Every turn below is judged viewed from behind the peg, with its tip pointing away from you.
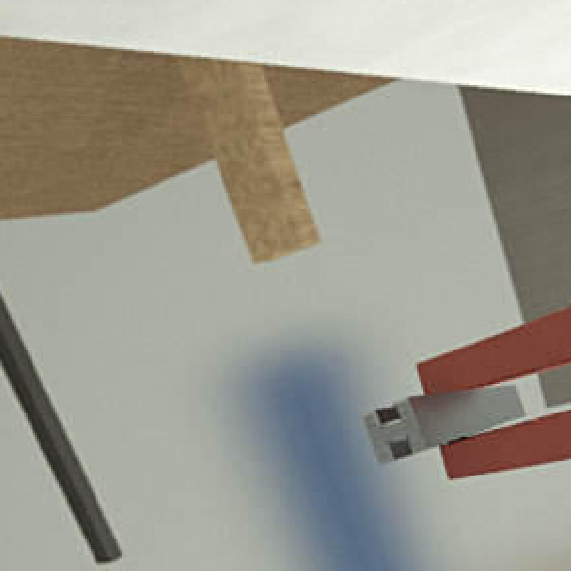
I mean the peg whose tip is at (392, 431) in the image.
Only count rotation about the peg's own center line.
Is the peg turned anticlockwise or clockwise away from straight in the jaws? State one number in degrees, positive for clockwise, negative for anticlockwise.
5.0
